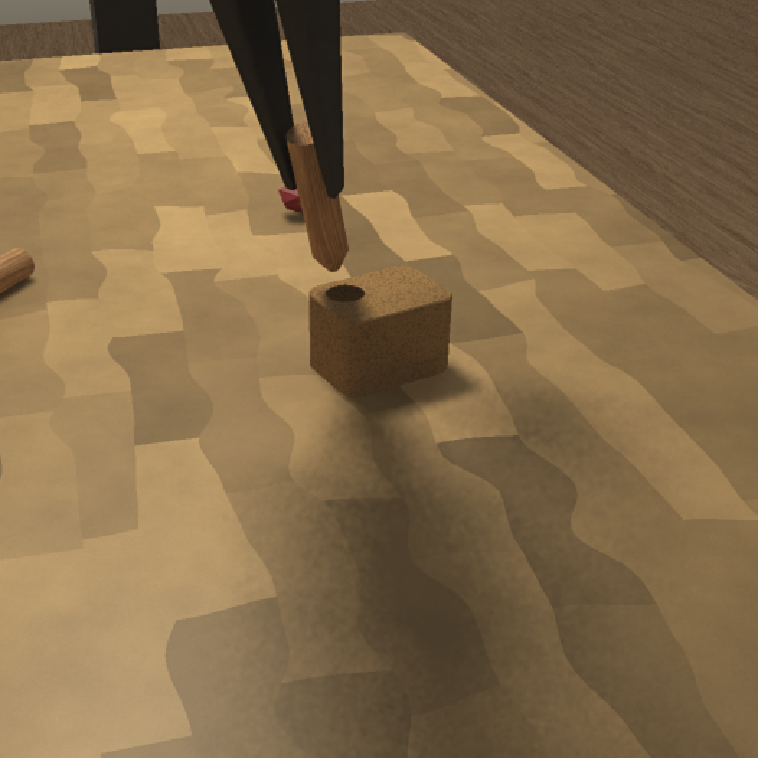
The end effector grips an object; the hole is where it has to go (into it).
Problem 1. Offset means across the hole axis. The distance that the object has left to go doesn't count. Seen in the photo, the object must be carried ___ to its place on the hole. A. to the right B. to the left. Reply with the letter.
A
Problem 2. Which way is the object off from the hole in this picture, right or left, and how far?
Left, 6 mm
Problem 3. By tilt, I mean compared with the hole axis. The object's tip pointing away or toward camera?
away
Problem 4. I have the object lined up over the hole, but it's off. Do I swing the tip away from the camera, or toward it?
Toward the camera.
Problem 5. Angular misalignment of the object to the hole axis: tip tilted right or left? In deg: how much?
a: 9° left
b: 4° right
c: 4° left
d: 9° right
d
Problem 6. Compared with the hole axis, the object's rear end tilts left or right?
Left
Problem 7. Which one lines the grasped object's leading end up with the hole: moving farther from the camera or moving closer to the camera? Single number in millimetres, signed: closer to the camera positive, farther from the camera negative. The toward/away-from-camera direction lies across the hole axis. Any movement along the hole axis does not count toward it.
10
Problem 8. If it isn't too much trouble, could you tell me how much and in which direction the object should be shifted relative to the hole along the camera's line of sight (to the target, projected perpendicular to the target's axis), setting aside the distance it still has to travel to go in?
10 mm toward the camera
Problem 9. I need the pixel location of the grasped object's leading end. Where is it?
(333, 268)
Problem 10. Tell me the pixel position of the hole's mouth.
(345, 293)
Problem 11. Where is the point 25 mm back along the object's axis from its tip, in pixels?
(325, 228)
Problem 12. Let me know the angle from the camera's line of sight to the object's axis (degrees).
51
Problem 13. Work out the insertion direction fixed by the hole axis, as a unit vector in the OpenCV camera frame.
[0.02, 0.82, 0.57]
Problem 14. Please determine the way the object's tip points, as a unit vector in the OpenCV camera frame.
[0.18, 0.63, 0.76]
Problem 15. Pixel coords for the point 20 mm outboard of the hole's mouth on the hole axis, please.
(345, 256)
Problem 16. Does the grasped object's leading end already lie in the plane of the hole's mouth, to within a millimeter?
No
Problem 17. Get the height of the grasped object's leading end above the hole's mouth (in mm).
9
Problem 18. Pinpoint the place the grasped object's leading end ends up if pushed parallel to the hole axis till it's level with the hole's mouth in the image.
(333, 284)
